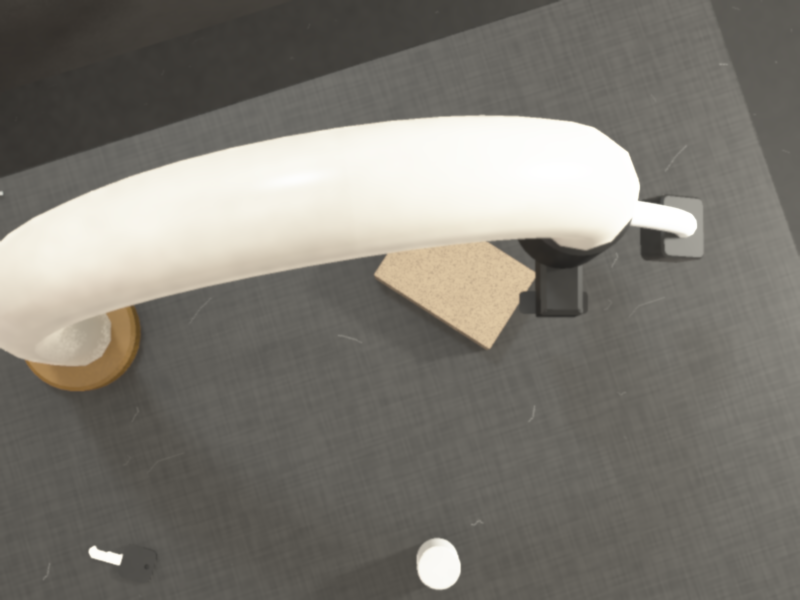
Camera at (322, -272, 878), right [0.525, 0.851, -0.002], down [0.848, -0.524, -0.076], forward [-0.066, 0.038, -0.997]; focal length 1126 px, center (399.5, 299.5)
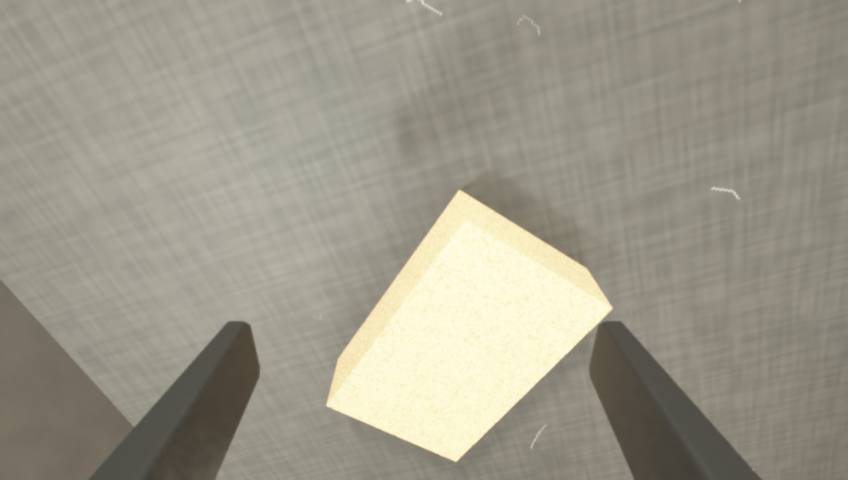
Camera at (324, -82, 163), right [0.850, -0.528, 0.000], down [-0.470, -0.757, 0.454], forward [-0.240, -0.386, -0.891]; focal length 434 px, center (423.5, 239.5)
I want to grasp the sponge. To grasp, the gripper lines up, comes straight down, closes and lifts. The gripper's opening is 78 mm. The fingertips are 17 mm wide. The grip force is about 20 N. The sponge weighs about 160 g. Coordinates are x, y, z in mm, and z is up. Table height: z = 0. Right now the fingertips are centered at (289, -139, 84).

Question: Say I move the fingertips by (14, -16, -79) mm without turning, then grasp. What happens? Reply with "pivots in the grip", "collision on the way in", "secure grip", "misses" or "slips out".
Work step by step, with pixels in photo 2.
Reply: Open fingertips: (377, 225) and (573, 225)
Their height above the table: 6 mm
Way in: clear.
The fingers overlap it by 23 mm from their tips.
They meet a corner or a slope.
That's too steep for friction to hold.
Answer: slips out

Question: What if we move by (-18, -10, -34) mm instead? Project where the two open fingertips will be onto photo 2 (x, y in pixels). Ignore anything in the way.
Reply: (272, 320) and (516, 319)
